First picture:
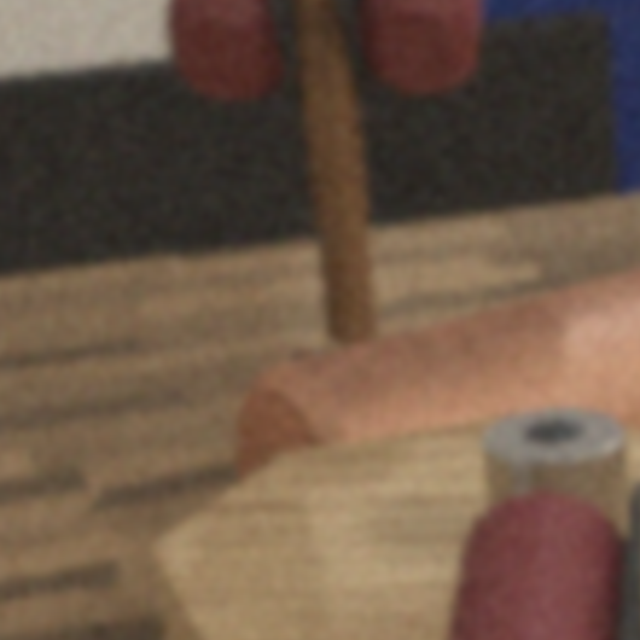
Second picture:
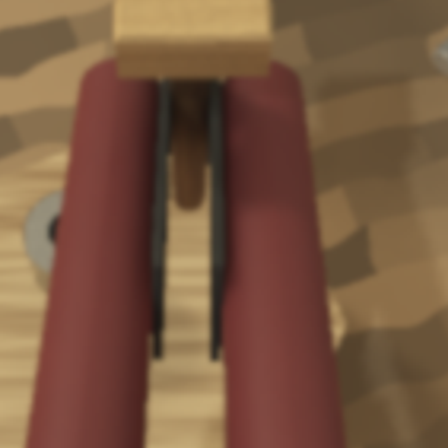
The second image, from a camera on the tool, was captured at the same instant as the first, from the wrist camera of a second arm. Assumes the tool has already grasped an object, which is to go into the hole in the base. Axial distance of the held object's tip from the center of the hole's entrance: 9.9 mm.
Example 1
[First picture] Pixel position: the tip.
(353, 336)

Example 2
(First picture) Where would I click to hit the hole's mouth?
(553, 431)

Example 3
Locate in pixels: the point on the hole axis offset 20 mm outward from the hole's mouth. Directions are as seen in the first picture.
(539, 211)

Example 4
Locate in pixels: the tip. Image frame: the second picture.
(189, 196)

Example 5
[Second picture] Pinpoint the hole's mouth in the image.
(68, 230)

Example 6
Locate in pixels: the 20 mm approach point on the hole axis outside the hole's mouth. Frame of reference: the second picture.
(54, 173)

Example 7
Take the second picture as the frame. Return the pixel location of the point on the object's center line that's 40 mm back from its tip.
(191, 48)

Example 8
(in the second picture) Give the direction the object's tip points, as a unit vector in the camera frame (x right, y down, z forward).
[0.02, 0.43, 0.90]

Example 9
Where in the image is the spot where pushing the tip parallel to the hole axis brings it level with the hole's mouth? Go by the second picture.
(188, 223)

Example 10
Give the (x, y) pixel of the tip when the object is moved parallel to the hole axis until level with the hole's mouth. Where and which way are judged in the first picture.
(363, 442)
